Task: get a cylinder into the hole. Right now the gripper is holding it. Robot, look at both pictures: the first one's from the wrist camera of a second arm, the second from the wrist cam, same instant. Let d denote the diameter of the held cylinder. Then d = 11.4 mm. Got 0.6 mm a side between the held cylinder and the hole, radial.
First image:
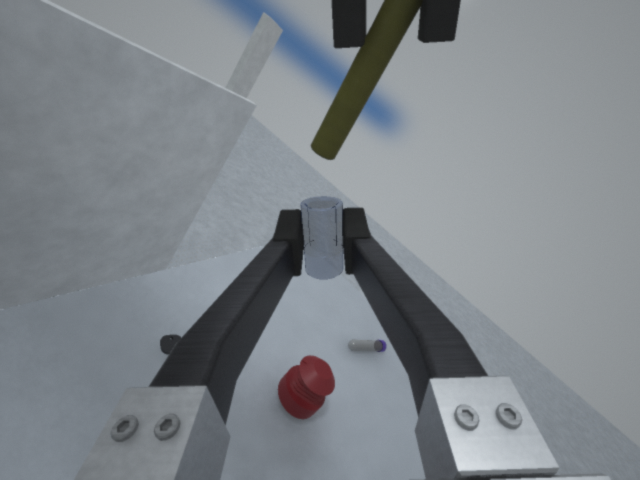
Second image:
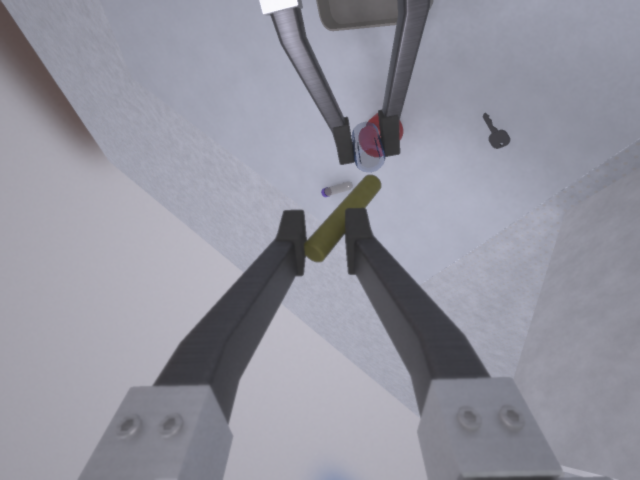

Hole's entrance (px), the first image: (321, 202)
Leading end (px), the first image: (321, 153)
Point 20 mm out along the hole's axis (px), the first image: (319, 156)
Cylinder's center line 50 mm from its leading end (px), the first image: (390, 24)
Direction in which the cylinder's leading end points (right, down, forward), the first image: [-0.49, 0.75, 0.45]
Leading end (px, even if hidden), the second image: (372, 182)
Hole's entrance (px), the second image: (370, 159)
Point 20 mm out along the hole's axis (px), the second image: (373, 177)
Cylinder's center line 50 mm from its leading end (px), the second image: (326, 236)
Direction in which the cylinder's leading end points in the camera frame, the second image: [0.51, -0.61, 0.61]
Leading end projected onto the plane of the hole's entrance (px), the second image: (369, 164)
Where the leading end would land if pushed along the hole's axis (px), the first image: (323, 200)

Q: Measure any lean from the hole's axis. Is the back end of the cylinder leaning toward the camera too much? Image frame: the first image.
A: Yes

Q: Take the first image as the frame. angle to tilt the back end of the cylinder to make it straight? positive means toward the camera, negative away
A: -6°

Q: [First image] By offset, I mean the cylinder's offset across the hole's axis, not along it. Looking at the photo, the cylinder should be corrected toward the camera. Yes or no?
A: Yes

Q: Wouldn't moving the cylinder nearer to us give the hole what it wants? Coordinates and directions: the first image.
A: Yes

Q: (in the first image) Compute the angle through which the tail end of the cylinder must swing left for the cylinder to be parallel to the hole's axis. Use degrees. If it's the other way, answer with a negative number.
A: 30
